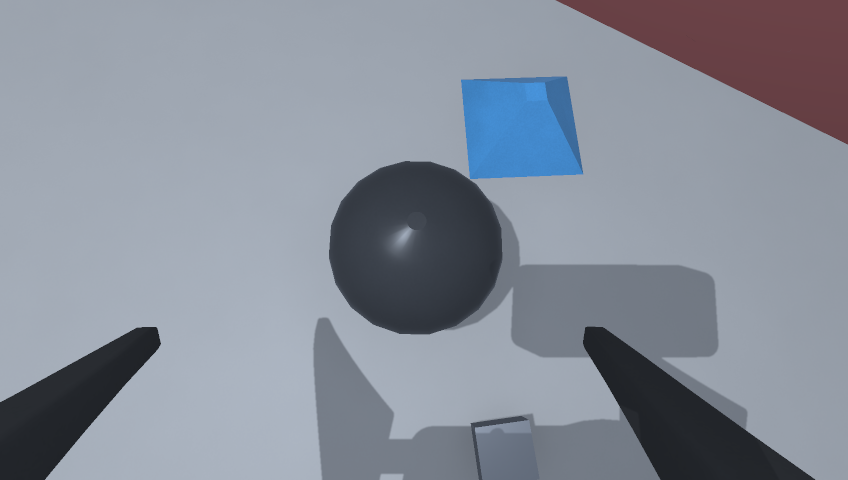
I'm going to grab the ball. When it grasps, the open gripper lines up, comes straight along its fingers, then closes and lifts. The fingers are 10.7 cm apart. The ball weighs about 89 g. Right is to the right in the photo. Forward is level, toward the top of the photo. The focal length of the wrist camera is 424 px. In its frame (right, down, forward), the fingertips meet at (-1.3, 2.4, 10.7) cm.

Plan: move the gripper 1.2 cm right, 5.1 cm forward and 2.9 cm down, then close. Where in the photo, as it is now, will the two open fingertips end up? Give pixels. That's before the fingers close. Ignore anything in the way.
(267, 189) and (572, 191)

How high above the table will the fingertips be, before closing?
5.2 cm

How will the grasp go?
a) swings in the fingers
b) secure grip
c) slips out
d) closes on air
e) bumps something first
c
